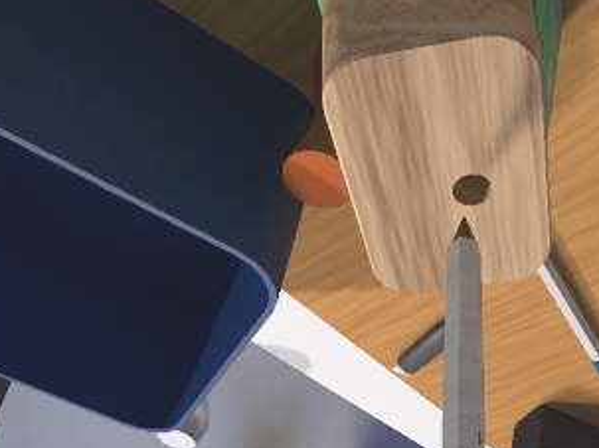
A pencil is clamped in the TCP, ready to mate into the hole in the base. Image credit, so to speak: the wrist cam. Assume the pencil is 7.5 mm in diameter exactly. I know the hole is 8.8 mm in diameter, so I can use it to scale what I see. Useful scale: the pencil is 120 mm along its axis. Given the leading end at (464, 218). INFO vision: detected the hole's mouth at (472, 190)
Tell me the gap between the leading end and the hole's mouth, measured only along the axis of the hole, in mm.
7

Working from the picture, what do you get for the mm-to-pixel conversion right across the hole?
4.5

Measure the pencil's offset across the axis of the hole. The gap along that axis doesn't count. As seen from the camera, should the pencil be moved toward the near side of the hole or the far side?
near

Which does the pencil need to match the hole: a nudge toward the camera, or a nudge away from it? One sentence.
It needs a nudge toward the camera.

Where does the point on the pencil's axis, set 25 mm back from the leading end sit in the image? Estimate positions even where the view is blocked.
(464, 280)

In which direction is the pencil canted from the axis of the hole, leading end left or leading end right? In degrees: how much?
3° right

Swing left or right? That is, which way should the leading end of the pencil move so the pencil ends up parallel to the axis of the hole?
left

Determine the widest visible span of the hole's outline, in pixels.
39

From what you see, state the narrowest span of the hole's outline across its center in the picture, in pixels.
31

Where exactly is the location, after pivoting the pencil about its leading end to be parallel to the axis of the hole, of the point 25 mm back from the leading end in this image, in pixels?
(472, 306)

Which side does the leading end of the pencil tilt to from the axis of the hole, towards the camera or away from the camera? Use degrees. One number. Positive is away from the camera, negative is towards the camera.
+16

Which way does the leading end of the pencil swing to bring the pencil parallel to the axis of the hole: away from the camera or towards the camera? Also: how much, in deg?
16° towards

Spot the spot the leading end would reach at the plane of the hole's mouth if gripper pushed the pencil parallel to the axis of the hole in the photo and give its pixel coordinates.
(461, 195)
